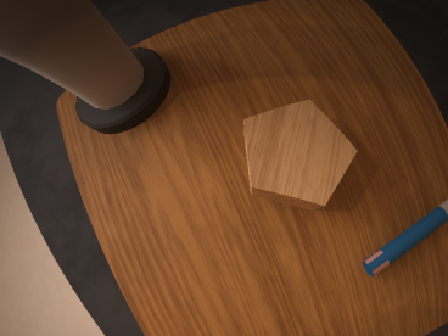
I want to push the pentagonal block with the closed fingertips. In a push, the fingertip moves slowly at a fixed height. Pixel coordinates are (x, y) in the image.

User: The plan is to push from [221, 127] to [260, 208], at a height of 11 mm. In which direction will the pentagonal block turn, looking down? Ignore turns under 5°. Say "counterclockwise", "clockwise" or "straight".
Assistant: counterclockwise
